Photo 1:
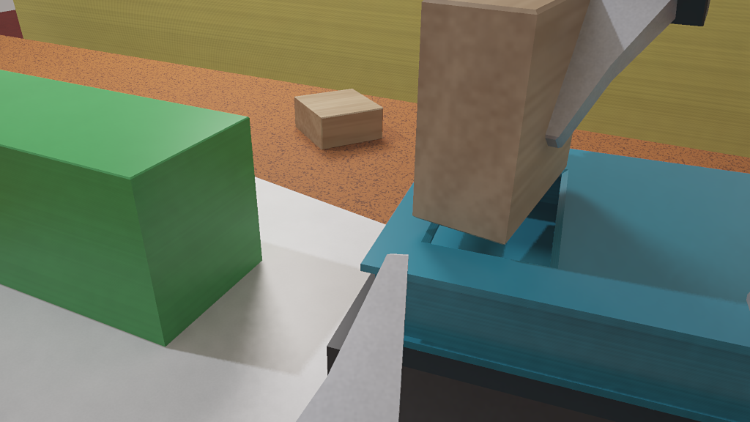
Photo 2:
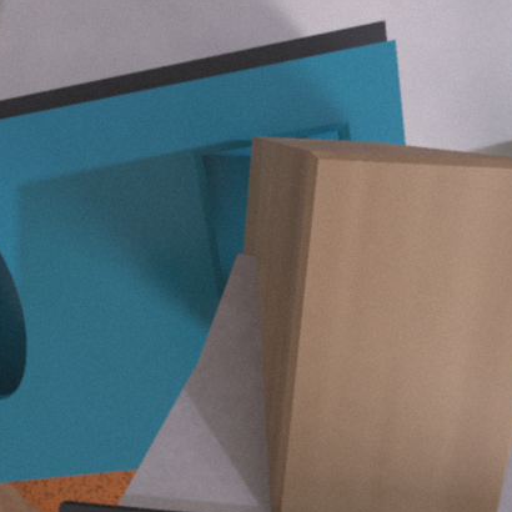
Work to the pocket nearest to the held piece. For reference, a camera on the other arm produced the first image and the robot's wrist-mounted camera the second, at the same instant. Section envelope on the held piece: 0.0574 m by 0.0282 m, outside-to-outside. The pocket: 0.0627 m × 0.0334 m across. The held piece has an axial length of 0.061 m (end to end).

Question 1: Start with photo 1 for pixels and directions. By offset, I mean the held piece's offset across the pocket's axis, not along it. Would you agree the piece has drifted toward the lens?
Yes
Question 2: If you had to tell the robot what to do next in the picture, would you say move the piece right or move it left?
I'd say move it right.
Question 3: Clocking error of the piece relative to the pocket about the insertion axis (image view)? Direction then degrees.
CW 13 deg
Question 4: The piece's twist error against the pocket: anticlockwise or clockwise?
The twist error is clockwise.
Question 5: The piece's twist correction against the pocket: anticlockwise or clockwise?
The twist correction is anticlockwise.
